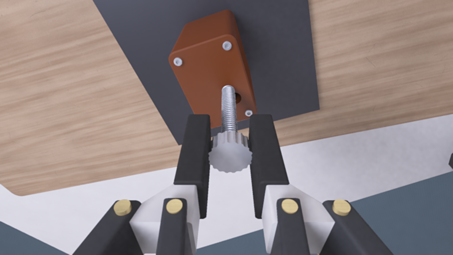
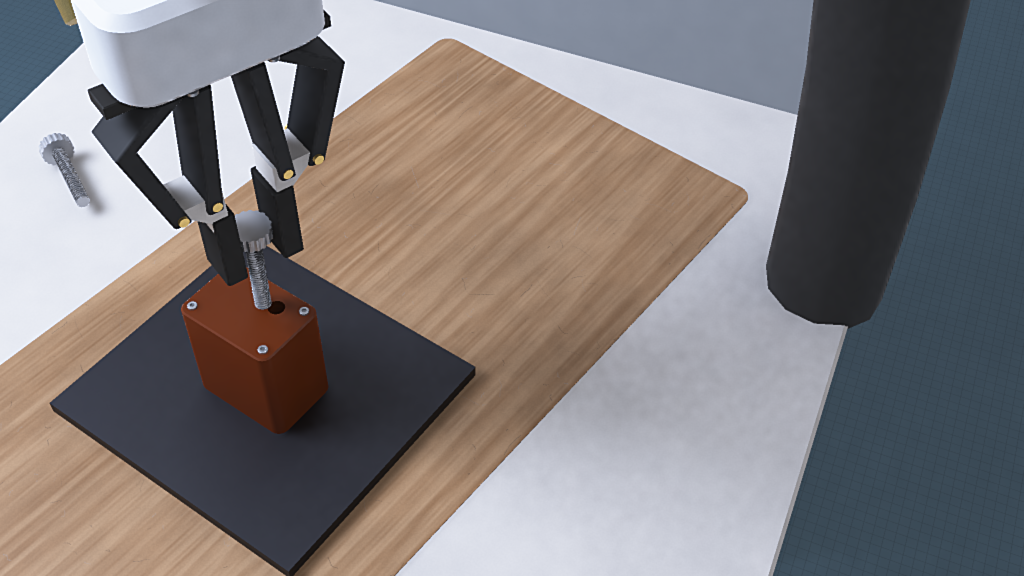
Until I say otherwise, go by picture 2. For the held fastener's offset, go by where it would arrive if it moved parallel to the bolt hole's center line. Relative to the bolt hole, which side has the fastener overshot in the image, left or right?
Left

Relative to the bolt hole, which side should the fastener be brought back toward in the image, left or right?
Right

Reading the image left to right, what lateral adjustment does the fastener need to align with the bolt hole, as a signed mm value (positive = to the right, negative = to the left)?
+6 mm

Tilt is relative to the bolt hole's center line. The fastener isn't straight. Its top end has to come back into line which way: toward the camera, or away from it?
away

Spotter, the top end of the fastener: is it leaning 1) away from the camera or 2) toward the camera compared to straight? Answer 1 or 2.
2

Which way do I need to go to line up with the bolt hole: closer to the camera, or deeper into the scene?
Closer to the camera.
